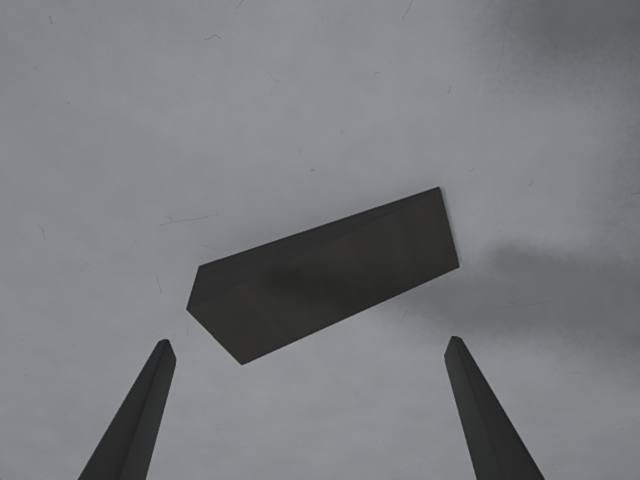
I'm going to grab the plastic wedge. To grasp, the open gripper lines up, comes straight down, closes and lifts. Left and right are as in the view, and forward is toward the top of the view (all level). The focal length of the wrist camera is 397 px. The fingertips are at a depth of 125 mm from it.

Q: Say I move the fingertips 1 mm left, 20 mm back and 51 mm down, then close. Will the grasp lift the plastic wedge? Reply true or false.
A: false

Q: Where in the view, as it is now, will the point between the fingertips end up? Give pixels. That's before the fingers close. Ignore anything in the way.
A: [309, 275]

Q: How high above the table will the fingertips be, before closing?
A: 10 mm
